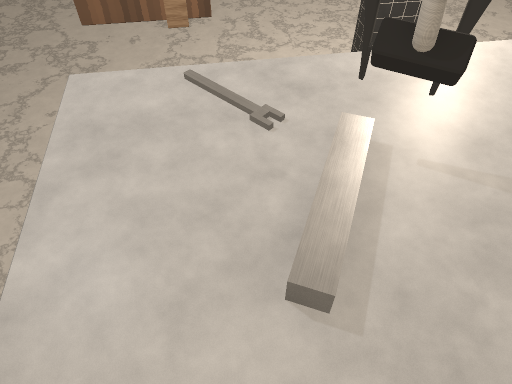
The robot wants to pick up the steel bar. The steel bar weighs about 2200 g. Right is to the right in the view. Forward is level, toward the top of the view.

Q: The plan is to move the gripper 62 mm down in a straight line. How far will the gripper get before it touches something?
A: About 58 mm
